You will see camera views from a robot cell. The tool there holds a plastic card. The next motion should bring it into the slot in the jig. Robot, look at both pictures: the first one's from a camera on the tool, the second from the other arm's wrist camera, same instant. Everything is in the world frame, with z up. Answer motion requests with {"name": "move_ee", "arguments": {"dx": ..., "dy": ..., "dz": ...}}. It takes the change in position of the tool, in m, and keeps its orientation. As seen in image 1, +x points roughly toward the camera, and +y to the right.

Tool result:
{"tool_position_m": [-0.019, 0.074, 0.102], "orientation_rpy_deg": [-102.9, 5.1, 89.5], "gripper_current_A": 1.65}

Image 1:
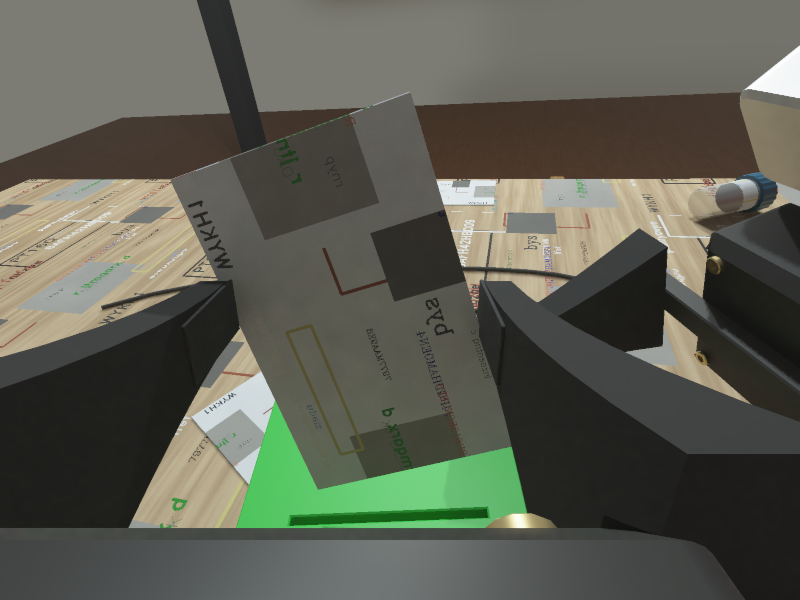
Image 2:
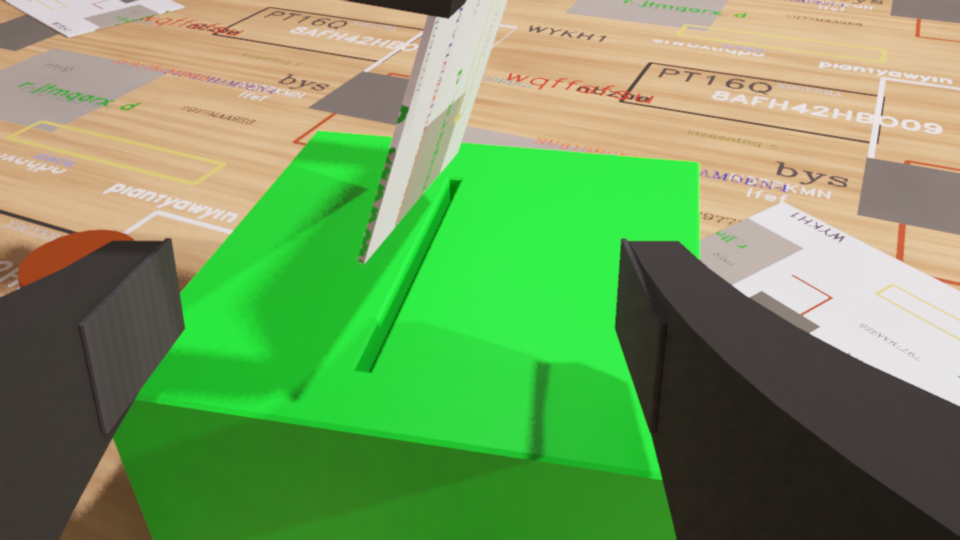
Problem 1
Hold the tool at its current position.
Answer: {"name": "move_ee", "arguments": {"dx": 0.000, "dy": 0.000, "dz": 0.000}}
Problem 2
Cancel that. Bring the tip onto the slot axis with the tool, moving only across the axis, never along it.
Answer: {"name": "move_ee", "arguments": {"dx": 0.004, "dy": -0.008, "dz": 0.000}}
